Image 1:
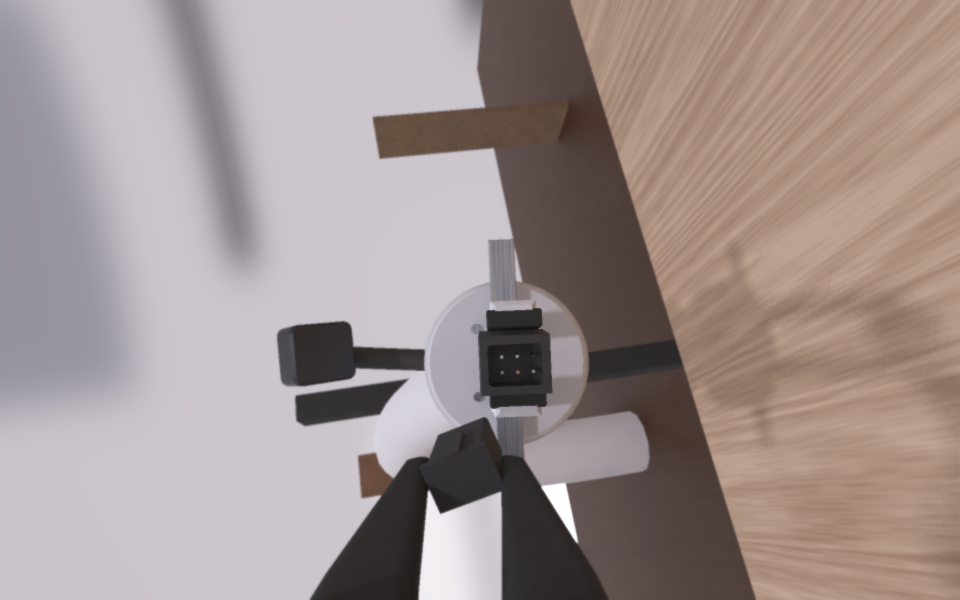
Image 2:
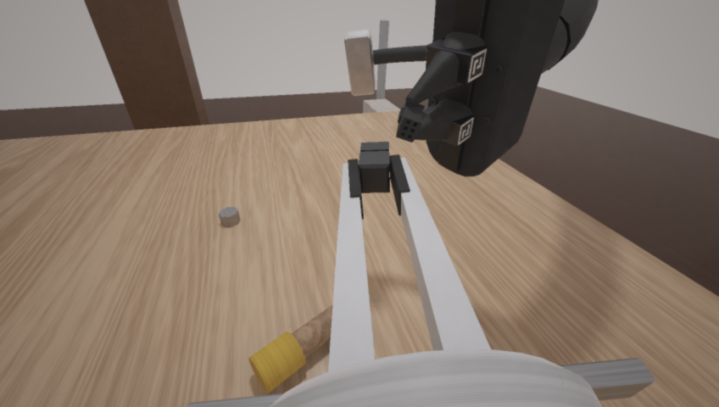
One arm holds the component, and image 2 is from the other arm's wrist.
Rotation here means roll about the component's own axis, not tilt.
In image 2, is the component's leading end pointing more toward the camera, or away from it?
Toward

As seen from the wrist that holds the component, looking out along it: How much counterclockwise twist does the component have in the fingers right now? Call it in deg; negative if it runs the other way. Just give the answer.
20.5

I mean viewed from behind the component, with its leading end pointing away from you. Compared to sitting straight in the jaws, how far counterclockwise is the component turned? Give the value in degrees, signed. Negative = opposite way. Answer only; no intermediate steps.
20.5
